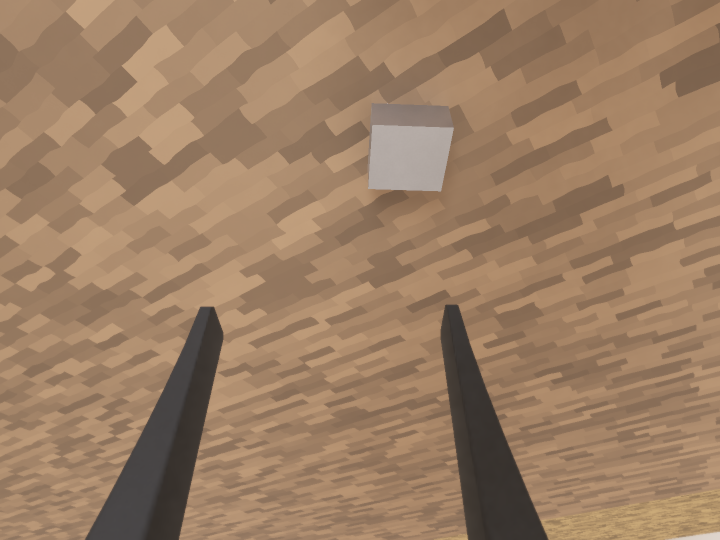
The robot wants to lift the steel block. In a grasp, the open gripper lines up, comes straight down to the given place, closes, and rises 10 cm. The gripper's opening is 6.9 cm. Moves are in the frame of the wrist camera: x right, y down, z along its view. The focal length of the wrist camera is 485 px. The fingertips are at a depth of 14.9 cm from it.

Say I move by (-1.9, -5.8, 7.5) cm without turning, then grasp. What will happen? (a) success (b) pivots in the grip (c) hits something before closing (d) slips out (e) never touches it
c

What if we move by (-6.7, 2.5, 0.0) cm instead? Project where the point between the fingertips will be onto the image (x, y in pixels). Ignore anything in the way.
(113, 401)

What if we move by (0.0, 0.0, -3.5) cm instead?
(321, 334)

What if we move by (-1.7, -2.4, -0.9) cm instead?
(271, 239)

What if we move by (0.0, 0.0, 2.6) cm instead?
(334, 311)
